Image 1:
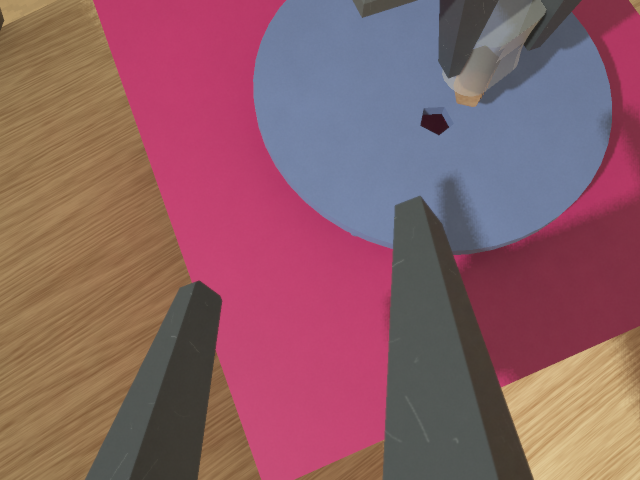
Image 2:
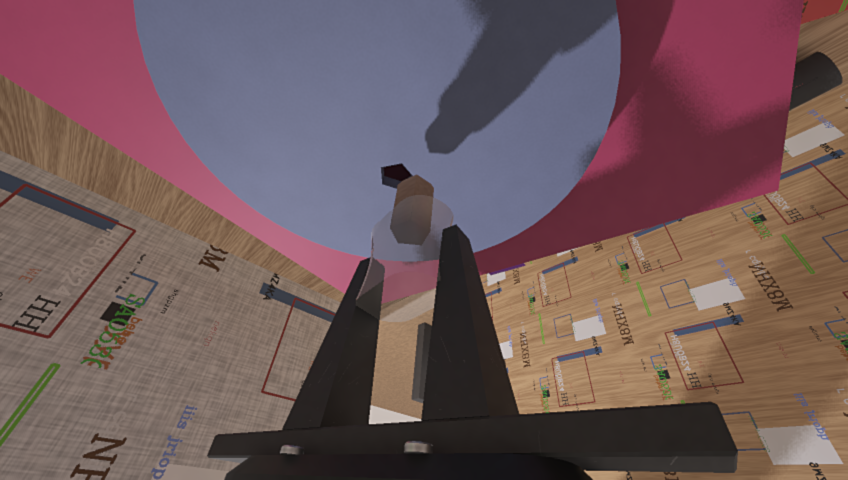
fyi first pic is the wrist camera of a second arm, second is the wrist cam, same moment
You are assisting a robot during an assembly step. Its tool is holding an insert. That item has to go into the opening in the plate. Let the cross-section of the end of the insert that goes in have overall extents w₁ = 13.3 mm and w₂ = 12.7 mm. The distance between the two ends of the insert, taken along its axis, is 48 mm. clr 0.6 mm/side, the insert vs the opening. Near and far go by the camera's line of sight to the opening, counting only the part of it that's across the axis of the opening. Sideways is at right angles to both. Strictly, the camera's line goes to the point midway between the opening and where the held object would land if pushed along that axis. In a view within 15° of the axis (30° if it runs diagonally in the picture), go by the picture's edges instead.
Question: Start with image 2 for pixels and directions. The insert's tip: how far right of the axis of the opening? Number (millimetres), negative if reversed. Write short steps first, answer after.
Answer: Tip at (416, 185), opening at (396, 177)
Gap along the axis ≈ 11.7 mm
Pushed straight in, it lands at (419, 166)
Its miss has a component of 20.5 px right
Scale that way ≈ 2.48 px/mm
Offset = 20.5 / 2.48 = 8.3 mm
Final answer: 8.3
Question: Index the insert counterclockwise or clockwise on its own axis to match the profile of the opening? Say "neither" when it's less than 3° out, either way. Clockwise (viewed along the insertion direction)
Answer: clockwise
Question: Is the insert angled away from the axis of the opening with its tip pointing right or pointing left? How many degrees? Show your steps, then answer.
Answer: Tip at (416, 185)
30 mm back along its center line: (407, 249)
If it were straight, that would be at (408, 249)
The difference has a component of 0.3 px left
At about 3.13 px/mm, that's 0.3 / 3.13 = 0.1 mm
Its rear end leans asin(0.1 / 30) = 0° that way
Final answer: 0°
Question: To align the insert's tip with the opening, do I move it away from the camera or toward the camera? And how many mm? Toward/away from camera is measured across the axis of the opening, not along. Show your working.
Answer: Image 2: tip at (416, 185), opening at (396, 177)
Image 1: tip at (466, 96), opening at (436, 119)
Let g be the gap along the axis, d the offset away from image 2's camera, and s the offset to the right in image 2
s ≈ 8.3 mm
In image 2 it looks 1.7 mm out along the axis: 0.66 g + 0.75 d - 0.03 s = 1.7
In image 1 it looks 13.0 mm out along the axis: 0.56 g - 0.83 d + 0.01 s = 13.0
Solving: g = 11.7 mm, d = -7.7 mm
Final answer: away, 7.7 mm
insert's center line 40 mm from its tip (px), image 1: (496, 29)
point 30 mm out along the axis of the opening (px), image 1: (452, 77)
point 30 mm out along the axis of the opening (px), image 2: (386, 232)
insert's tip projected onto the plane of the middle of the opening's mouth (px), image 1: (459, 111)
